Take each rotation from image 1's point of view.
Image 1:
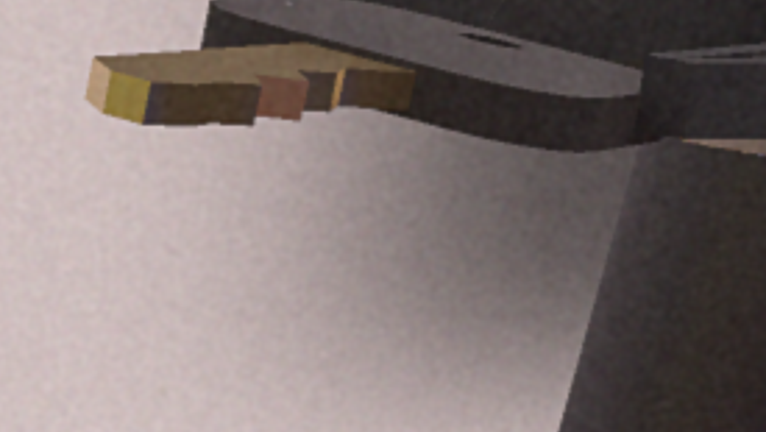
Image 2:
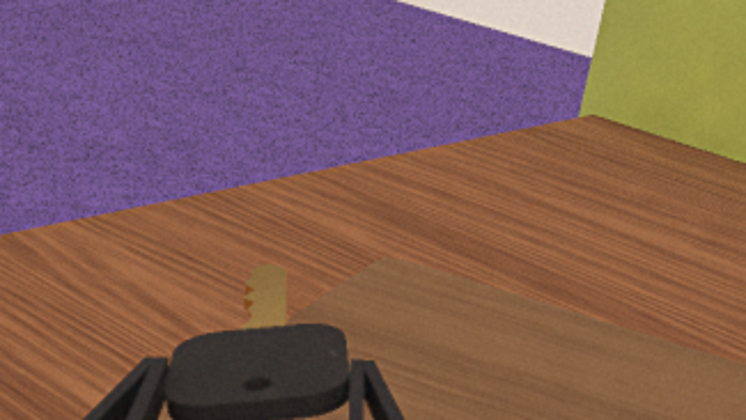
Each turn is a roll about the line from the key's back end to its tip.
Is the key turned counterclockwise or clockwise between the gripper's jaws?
clockwise
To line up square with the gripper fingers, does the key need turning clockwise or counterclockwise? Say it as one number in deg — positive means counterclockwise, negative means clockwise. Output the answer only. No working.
5.2
